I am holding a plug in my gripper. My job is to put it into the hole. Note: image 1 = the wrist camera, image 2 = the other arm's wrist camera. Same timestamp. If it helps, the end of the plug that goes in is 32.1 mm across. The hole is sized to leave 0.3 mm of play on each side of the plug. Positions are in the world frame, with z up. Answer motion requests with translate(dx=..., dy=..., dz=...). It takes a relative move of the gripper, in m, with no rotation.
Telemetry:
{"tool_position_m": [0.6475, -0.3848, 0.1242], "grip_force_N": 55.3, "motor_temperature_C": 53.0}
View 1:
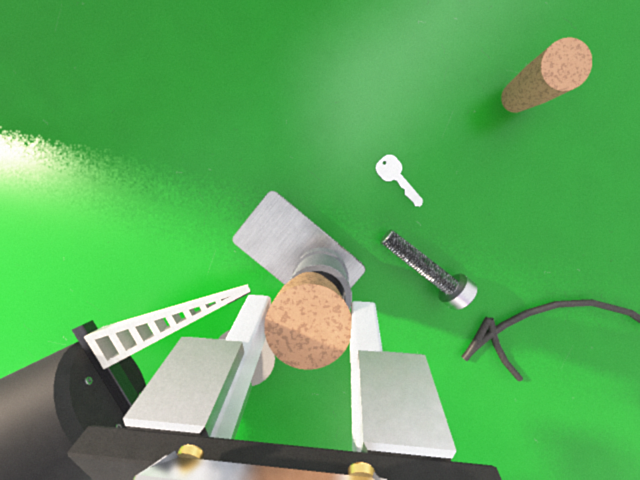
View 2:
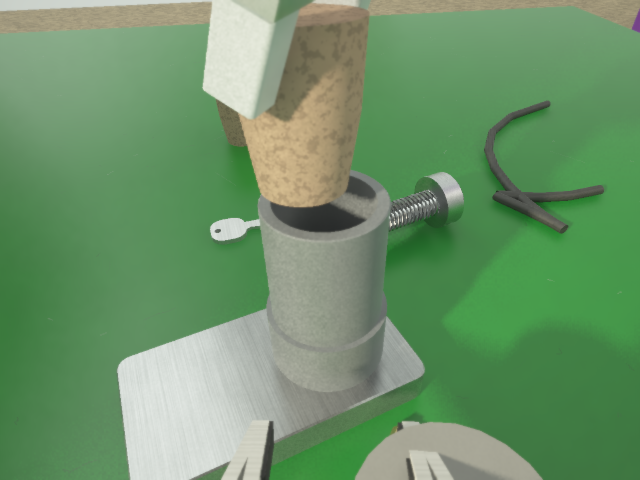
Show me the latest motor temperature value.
53.0 C

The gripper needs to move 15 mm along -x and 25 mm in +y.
translate(dx=-0.0150, dy=0.0250, dz=0.0000)
